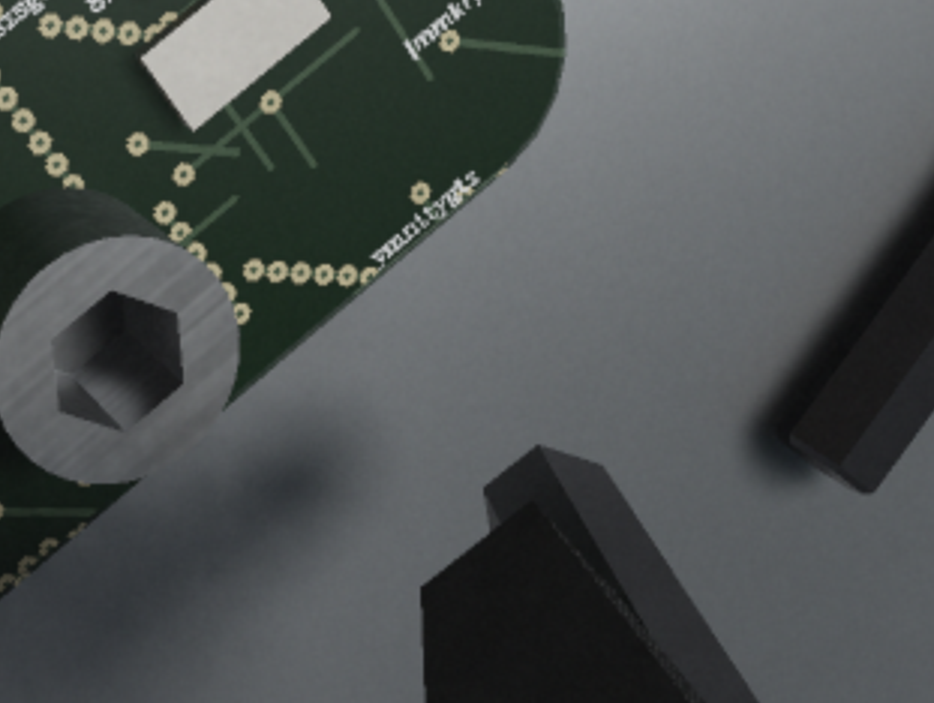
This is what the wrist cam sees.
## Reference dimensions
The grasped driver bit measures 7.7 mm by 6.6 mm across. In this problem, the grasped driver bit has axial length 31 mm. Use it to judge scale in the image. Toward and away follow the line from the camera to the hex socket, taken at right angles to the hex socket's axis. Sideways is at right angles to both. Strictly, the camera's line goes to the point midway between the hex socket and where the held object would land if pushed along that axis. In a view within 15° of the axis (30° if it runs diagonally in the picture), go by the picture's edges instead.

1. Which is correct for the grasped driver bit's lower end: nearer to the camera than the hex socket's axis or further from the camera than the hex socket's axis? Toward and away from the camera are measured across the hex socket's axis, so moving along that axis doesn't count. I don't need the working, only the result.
Further

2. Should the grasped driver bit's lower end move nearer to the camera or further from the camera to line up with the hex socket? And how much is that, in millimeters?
Nearer, 24.2 mm

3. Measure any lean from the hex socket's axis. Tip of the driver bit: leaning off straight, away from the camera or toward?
Away

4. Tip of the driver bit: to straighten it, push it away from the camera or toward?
Toward

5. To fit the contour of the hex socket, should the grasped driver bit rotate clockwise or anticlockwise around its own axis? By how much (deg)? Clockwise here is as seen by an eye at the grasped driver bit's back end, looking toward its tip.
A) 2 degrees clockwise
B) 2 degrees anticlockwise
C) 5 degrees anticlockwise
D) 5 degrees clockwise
D

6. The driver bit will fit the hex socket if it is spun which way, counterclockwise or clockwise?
clockwise

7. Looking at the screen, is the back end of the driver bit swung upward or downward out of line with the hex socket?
downward

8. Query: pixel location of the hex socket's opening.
[118, 362]

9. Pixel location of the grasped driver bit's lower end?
[545, 504]

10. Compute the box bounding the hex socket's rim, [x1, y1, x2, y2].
[52, 292, 183, 430]

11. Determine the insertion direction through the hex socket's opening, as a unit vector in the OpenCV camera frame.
[-0.33, -0.27, 0.91]

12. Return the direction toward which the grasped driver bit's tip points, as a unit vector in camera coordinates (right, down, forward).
[-0.01, -0.27, 0.96]

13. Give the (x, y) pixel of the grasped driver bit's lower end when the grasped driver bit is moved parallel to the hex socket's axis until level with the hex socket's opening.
[512, 480]
